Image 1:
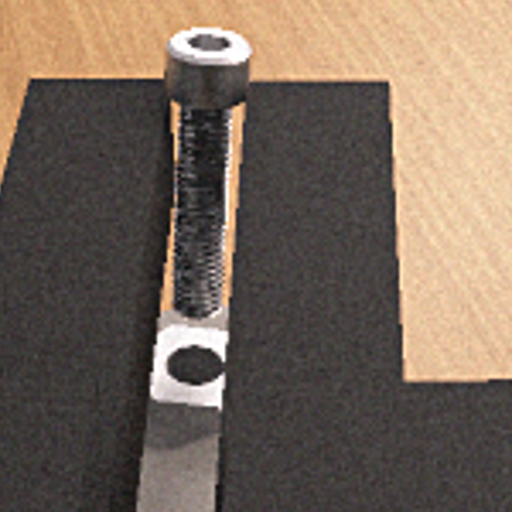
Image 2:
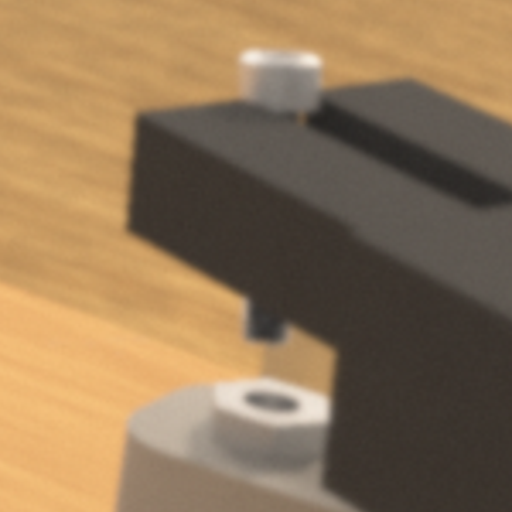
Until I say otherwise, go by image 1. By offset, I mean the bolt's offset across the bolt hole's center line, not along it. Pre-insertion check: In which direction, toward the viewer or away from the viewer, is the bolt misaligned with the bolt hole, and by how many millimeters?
Away from the viewer, 2.3 mm

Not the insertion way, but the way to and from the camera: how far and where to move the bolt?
2.3 mm closer to the camera

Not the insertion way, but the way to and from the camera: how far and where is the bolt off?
2.3 mm too far from the camera

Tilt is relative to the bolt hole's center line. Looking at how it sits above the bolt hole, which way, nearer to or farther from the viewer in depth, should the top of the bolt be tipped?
Toward the viewer

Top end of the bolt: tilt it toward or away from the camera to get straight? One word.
toward
